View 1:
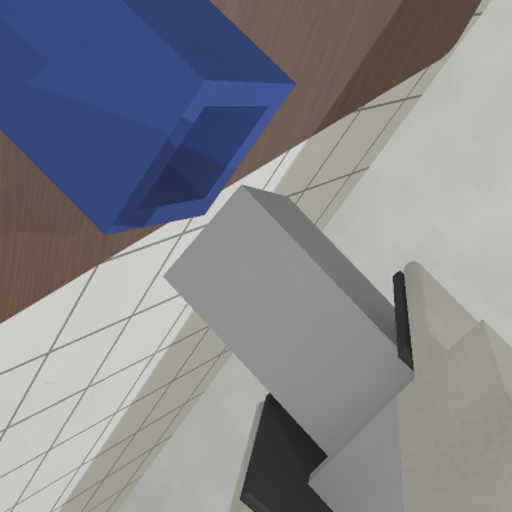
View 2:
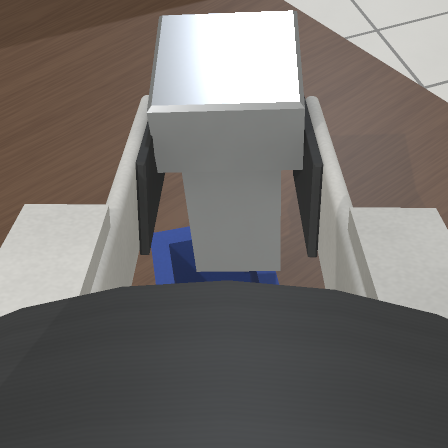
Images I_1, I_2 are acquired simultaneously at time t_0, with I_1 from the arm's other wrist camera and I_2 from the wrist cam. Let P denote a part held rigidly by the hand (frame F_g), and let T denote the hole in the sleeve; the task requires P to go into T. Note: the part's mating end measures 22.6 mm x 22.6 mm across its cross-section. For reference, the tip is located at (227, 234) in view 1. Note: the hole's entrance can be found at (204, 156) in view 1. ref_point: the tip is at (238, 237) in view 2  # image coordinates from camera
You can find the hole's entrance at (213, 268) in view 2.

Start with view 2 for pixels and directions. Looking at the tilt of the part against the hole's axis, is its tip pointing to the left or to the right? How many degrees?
left, 0.8°

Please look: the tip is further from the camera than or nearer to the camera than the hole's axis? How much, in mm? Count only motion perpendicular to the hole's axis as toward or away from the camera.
further, 0.3 mm

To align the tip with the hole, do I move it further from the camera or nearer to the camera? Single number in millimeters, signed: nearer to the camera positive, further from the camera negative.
0.3

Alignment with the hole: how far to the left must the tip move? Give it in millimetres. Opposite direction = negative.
8.1

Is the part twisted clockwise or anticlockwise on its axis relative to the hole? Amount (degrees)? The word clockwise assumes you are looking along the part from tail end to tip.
clockwise, 11.1°

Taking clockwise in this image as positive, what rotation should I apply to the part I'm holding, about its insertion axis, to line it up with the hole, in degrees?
-11.1°

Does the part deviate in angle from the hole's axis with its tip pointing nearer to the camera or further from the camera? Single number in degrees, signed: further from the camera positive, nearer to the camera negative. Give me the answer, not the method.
3.0
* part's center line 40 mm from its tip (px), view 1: (369, 385)
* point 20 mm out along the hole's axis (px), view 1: (278, 228)
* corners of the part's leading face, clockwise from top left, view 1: (241, 184), (287, 196), (216, 277), (162, 276)
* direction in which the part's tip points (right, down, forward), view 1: [-0.68, -0.72, 0.14]
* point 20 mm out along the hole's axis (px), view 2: (207, 224)
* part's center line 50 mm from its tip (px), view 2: (229, 109)
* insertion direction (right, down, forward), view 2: [0.09, 0.71, 0.70]
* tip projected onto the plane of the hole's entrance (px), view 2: (241, 264)
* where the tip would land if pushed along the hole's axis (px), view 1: (181, 189)
